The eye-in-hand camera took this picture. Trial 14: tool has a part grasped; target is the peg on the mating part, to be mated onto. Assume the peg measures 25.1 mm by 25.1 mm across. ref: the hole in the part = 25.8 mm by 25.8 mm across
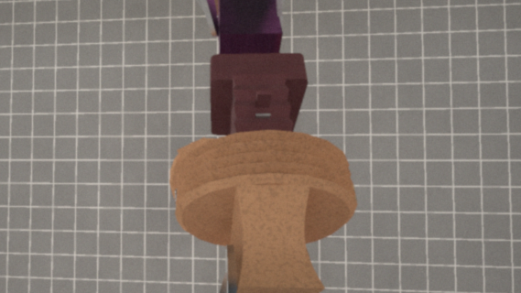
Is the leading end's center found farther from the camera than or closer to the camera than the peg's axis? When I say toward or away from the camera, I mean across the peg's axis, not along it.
closer

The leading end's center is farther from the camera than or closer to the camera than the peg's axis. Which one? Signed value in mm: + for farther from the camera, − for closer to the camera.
-3.2

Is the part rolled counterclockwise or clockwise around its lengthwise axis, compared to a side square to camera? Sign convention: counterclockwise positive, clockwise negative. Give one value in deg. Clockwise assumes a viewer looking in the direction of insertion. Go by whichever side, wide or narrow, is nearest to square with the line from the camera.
-7

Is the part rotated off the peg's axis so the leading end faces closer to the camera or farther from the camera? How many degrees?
8° closer

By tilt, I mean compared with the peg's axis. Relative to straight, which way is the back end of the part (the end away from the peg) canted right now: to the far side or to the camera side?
Far side

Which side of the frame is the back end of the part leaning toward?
Left

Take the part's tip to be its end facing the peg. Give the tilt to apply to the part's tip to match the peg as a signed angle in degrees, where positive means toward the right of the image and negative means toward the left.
-2°

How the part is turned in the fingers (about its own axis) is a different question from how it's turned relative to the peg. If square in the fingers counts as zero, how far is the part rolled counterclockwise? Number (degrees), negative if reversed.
0

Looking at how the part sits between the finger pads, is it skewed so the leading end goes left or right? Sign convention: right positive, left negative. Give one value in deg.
1
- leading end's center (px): (253, 84)
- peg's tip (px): (248, 59)
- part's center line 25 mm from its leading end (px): (256, 138)
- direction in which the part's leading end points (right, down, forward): [0.04, -0.85, 0.52]
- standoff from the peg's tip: 20.6 mm
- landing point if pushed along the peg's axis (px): (249, 53)
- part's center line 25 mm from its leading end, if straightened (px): (258, 132)
